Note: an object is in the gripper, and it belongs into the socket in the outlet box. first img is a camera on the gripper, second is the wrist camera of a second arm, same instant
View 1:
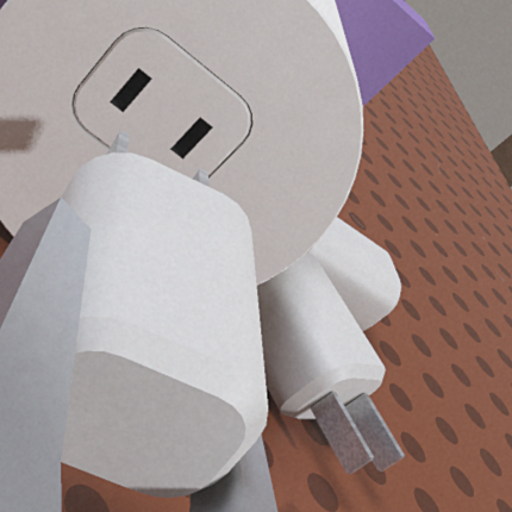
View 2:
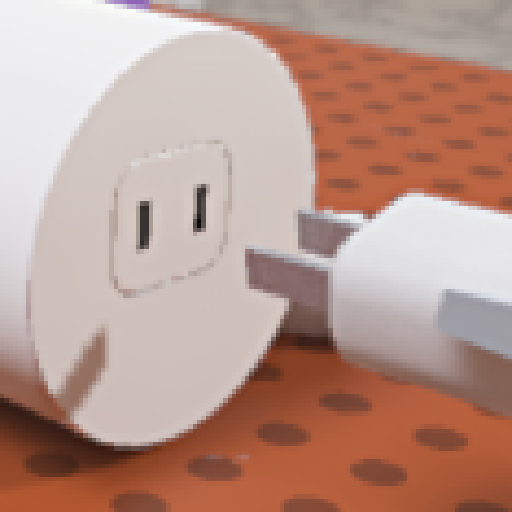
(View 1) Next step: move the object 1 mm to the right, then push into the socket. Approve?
No. That move goes the wrong way. Swing the object's back end 3° to the left, pivoting on its tip. Turn it 11° clockwise, as seen from its back end. Shift the object 1 mm to the left. Then push it straight in.
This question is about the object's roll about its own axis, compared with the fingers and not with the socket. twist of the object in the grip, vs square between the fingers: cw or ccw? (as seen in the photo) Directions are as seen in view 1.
ccw
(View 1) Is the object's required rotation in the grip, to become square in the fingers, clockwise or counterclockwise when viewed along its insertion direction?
Clockwise
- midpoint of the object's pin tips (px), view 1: [154, 167]
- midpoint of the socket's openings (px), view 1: [161, 114]
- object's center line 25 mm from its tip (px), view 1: [145, 270]
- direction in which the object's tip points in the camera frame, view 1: [0.08, -0.58, 0.81]
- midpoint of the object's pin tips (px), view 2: [272, 246]
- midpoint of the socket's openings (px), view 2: [172, 217]
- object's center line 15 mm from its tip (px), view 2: [366, 272]
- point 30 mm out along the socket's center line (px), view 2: [339, 270]
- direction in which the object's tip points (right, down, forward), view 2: [-0.70, -0.19, 0.69]
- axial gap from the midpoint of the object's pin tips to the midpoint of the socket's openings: 18 mm
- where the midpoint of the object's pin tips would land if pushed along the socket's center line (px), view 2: [175, 215]
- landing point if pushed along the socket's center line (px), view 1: [165, 116]
